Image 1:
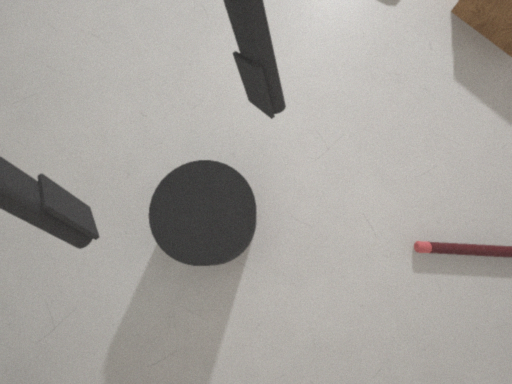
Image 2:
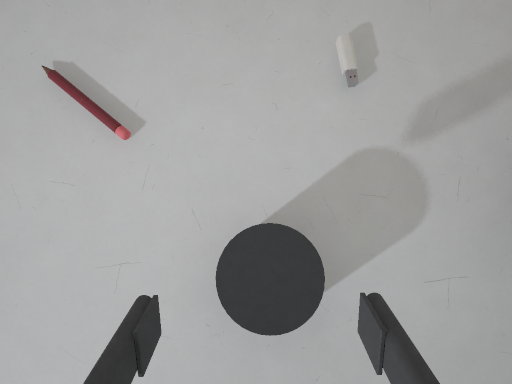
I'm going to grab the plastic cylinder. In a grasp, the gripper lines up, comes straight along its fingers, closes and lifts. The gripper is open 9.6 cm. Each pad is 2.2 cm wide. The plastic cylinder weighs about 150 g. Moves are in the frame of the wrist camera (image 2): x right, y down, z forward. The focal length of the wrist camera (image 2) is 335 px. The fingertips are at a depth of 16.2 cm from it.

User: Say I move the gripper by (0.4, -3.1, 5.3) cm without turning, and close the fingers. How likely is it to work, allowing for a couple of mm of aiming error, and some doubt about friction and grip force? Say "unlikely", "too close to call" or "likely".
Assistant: too close to call
